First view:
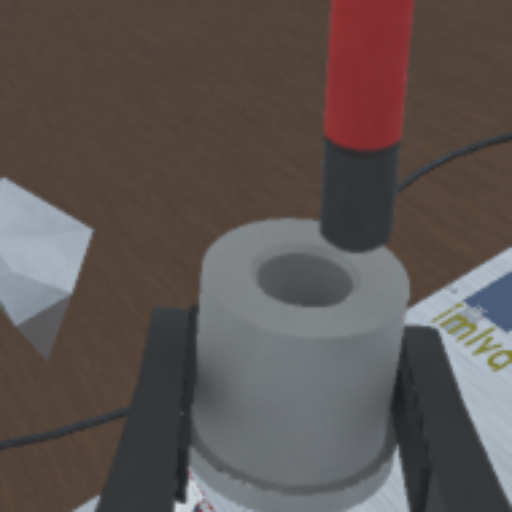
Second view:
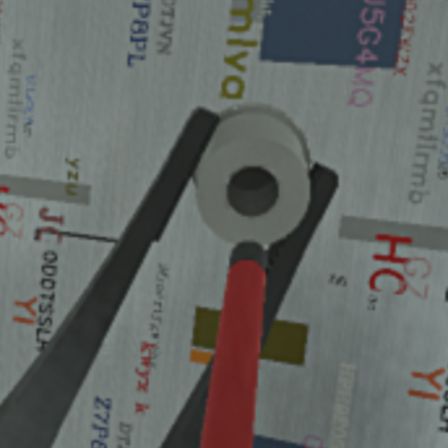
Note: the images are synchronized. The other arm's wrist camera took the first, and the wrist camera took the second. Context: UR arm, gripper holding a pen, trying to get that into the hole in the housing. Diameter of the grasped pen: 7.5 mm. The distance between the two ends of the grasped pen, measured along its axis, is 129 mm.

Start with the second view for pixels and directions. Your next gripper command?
Swing the pen's rear end 3.4 degrees right, pivoting on its leading end. Move the pen 0.0018 m right and 0.0099 m closer to the camera. Then guide it straight in.
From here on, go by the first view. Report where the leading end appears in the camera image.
(354, 238)
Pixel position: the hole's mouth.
(305, 274)
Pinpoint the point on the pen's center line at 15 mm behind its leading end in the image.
(364, 111)
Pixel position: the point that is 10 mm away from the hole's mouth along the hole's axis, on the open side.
(313, 200)
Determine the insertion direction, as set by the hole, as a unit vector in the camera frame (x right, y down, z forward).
[-0.03, 0.86, 0.50]
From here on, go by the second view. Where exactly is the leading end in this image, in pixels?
(248, 256)
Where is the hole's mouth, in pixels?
(252, 193)
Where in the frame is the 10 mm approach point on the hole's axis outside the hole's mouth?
(253, 207)
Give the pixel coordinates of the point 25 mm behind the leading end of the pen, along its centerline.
(243, 300)
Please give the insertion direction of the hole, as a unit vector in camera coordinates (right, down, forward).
[0.13, -0.44, 0.89]
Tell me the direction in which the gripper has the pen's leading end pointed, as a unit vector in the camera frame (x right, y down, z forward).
[0.19, -0.43, 0.88]
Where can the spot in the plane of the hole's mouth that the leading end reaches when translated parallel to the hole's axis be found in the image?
(247, 238)
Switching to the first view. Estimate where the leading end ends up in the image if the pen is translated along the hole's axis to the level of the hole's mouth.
(342, 325)
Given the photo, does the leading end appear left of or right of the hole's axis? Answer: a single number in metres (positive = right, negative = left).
0.0048
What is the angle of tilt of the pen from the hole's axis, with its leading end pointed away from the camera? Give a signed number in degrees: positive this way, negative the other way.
1.6
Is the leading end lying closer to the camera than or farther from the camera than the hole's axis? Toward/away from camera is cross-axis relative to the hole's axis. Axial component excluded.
Closer
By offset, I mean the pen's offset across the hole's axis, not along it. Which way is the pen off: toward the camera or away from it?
Toward the camera, 8.8 mm.
